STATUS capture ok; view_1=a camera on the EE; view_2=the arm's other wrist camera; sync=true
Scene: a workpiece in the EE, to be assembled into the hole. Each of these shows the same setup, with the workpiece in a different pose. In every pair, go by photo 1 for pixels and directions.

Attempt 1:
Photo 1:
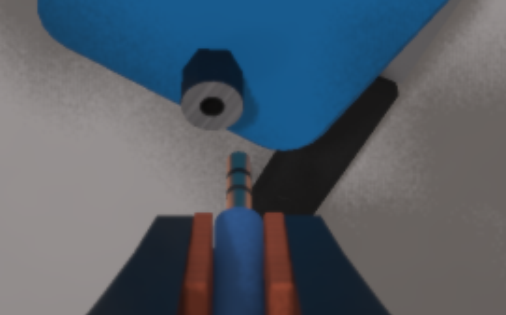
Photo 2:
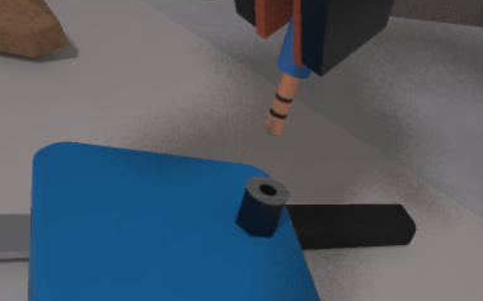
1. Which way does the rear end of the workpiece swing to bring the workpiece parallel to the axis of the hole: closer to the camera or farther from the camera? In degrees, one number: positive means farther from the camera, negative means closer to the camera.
0
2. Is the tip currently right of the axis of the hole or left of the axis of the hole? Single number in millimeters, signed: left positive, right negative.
-4.0
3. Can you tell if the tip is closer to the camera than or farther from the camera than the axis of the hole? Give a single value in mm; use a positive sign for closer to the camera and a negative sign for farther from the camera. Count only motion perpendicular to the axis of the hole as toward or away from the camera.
-0.6
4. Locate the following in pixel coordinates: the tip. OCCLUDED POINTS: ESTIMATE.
(238, 158)
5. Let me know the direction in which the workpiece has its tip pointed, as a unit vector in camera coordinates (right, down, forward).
[0.02, -0.64, 0.77]
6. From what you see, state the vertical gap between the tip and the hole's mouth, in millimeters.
11.8 mm

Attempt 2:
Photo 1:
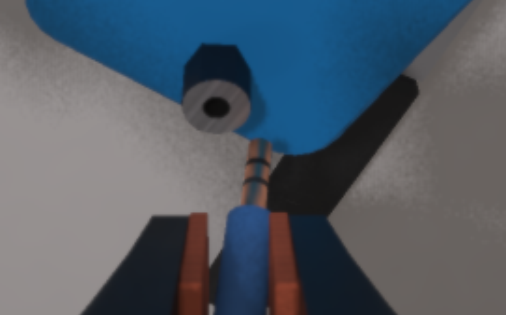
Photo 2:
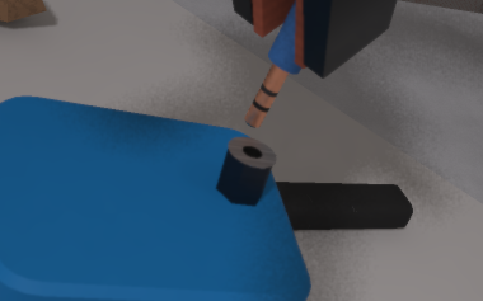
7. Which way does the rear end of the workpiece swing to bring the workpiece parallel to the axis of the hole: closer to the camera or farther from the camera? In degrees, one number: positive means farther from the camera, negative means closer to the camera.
-8
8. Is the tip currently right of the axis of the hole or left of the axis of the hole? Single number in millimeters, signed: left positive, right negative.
-6.4
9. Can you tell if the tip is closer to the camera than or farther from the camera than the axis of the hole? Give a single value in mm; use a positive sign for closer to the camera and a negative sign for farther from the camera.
-6.0
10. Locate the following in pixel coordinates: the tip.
(260, 143)
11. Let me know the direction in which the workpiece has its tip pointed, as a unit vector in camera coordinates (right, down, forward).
[0.12, -0.75, 0.65]
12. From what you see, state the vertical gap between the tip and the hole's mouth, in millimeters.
0.8 mm

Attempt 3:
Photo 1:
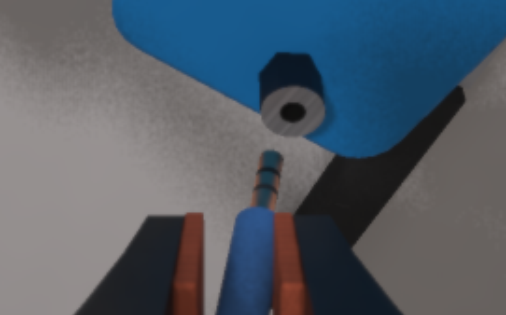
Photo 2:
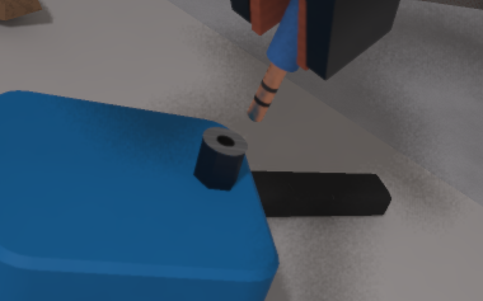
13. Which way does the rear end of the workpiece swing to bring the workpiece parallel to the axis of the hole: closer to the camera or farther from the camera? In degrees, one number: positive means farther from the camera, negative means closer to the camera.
-1
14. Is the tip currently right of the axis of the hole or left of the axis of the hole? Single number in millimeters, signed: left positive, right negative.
3.4
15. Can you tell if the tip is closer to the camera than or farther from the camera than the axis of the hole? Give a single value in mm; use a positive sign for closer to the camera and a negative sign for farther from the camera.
-2.3
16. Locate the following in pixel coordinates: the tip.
(272, 156)
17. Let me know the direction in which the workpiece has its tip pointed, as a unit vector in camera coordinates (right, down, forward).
[0.17, -0.66, 0.74]
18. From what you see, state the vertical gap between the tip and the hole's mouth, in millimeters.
7.3 mm
